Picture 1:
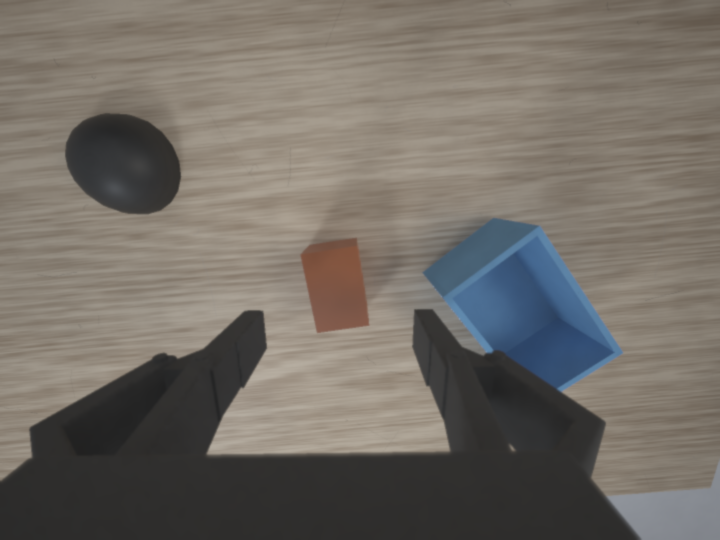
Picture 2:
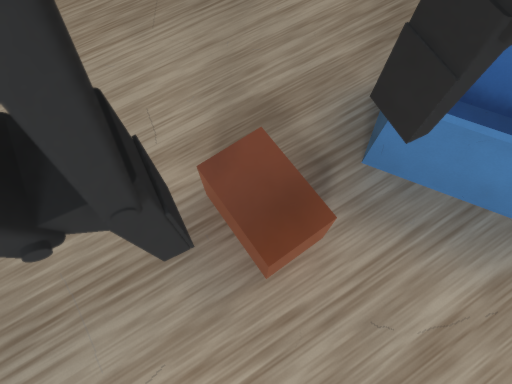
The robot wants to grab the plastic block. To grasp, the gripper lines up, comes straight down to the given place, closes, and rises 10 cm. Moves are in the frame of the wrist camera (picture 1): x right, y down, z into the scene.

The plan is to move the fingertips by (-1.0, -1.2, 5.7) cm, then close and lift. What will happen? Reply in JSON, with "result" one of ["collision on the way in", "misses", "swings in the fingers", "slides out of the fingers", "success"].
{"result": "success"}

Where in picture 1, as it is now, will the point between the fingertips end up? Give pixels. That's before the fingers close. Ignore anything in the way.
(331, 297)

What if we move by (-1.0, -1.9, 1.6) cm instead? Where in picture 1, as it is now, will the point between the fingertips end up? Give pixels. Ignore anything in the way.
(324, 291)

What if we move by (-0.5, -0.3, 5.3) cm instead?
(337, 309)

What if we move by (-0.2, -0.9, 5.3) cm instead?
(342, 301)

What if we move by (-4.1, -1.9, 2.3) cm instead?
(276, 291)
